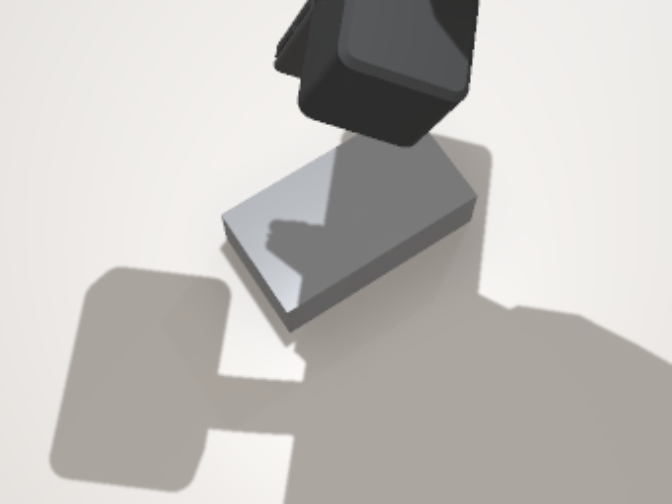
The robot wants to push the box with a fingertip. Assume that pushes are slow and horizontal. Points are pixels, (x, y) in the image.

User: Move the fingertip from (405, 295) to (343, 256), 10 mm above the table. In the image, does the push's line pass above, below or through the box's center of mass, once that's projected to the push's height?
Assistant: Below it

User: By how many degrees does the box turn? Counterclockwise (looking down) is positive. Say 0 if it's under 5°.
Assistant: -20
